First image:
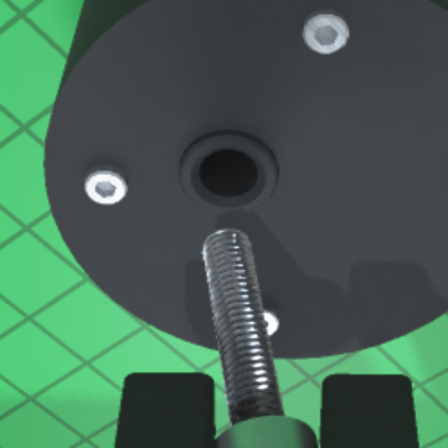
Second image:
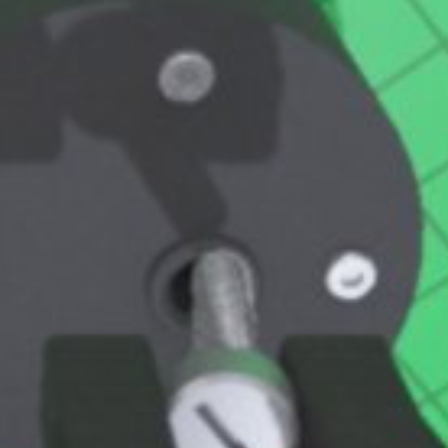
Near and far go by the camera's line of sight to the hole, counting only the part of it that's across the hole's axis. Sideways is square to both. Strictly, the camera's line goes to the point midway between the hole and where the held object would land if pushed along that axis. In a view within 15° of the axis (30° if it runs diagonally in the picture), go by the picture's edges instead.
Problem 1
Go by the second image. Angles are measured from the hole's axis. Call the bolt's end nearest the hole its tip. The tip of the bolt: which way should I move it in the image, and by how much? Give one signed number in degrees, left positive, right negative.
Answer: 6°

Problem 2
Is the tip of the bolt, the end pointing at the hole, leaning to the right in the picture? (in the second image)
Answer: Yes

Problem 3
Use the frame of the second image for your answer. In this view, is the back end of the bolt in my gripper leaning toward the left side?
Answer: Yes

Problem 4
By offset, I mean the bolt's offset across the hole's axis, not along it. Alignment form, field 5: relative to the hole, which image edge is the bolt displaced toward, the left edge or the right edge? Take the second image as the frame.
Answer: Right edge

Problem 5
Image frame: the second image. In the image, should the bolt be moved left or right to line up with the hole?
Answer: Left

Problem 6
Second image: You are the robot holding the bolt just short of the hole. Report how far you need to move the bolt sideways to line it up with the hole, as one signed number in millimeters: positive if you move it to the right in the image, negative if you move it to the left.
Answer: -2.0 mm

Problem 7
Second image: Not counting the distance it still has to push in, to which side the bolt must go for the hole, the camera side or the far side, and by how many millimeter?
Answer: To the far side, 5.1 mm.

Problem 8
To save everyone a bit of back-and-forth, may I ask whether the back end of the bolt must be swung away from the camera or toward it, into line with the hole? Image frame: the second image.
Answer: Away

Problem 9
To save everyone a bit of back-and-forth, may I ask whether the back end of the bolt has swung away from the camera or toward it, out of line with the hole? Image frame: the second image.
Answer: Toward
